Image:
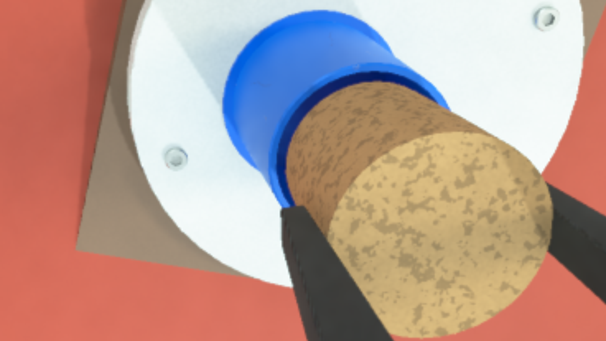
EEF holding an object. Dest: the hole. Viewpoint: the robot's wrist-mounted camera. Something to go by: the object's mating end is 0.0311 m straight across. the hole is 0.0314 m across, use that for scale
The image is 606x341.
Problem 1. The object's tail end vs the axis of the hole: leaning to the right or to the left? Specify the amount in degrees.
0 degrees

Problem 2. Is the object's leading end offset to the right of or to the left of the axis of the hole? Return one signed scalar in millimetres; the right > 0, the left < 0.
0

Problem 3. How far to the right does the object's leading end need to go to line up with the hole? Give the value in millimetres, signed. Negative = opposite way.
0

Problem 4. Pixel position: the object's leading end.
(366, 160)

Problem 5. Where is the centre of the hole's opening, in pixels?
(362, 155)

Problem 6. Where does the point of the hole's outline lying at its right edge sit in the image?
(448, 155)

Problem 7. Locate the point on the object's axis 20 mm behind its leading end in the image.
(404, 201)

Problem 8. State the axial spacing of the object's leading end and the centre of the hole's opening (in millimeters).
2

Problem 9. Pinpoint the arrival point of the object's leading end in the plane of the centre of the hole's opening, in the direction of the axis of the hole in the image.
(362, 156)
